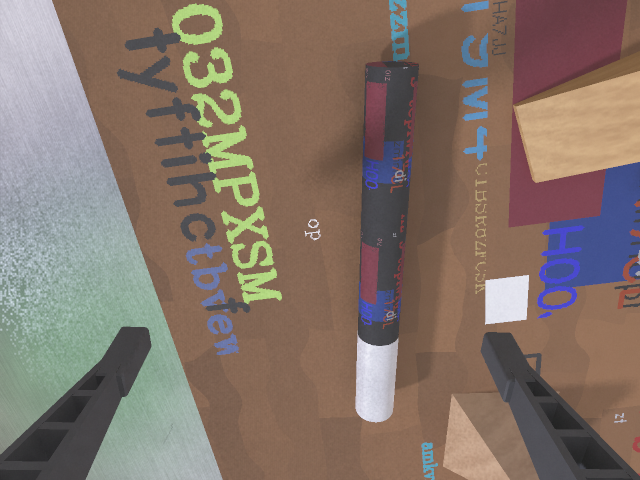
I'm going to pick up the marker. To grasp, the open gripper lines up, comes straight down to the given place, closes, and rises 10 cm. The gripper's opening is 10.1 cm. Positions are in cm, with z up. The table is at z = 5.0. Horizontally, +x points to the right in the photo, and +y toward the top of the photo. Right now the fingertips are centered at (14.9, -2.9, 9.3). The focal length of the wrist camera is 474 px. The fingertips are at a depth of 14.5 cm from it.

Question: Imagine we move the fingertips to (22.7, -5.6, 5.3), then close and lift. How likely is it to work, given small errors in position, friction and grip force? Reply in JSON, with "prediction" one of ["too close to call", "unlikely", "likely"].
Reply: {"prediction": "unlikely"}

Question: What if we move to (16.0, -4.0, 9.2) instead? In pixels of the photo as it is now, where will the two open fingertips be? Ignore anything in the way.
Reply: (193, 363) and (510, 368)

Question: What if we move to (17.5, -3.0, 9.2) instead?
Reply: (238, 335) and (564, 340)

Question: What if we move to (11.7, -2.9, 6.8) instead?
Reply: (82, 291) and (368, 295)

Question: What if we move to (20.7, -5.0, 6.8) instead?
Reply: (336, 338) and (607, 342)

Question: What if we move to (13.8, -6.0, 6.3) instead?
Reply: (161, 352) and (418, 355)
